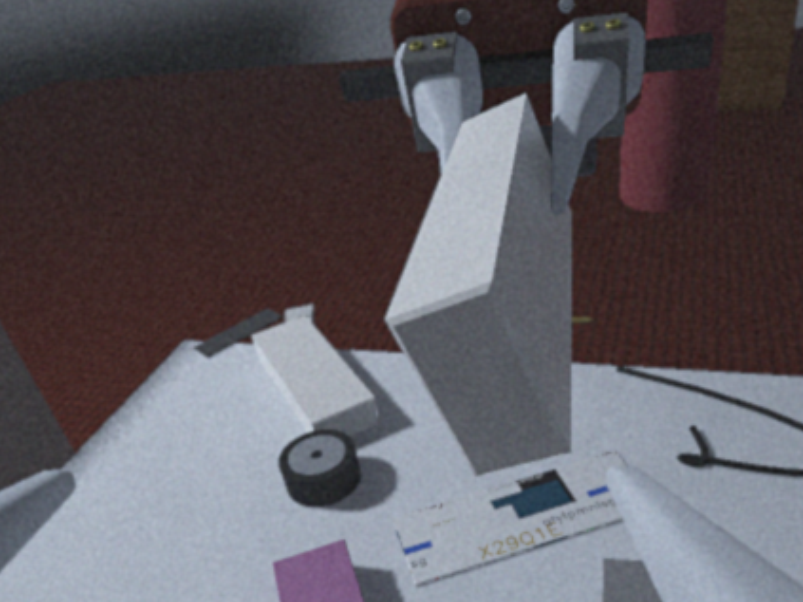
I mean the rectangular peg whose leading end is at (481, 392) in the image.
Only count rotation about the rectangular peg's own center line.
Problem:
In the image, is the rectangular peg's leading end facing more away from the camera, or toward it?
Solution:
toward
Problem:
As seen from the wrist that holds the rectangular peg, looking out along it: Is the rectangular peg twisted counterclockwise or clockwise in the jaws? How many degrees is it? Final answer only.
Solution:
clockwise, 19°
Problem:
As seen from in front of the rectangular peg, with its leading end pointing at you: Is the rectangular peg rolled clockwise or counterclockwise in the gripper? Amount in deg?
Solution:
counterclockwise, 19°
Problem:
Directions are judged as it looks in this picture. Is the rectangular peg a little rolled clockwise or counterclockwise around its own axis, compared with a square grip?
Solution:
counterclockwise
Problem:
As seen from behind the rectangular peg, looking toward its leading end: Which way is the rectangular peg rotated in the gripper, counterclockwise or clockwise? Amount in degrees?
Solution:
clockwise, 19°
